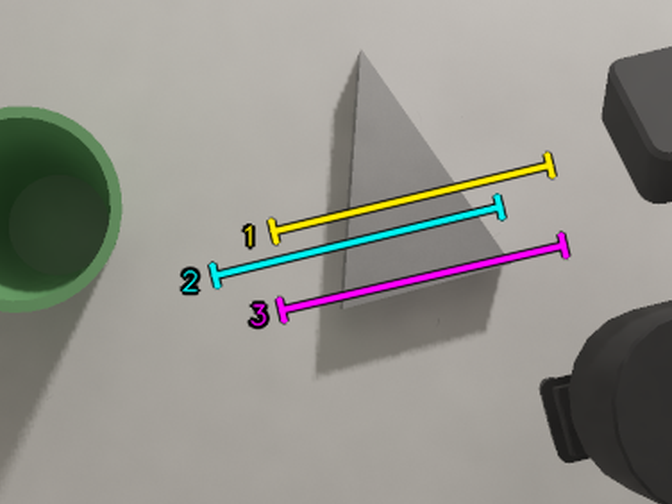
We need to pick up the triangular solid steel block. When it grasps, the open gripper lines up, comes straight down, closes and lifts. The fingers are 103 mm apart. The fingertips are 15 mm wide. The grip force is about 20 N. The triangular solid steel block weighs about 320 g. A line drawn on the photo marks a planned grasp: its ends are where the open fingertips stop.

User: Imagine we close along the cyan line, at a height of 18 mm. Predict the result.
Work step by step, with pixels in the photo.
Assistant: Open fingertips: (214, 275) and (499, 207)
Way in: clear.
Between the pads: nothing. They close 3 mm short of it.
Answer: The fingers miss it, and close on air.
